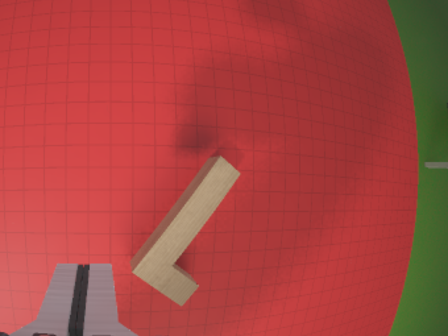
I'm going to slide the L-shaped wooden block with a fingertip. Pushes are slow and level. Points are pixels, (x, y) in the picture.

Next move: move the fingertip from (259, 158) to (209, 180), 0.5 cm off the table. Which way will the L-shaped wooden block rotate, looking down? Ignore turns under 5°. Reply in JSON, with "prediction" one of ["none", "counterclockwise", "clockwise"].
{"prediction": "counterclockwise"}
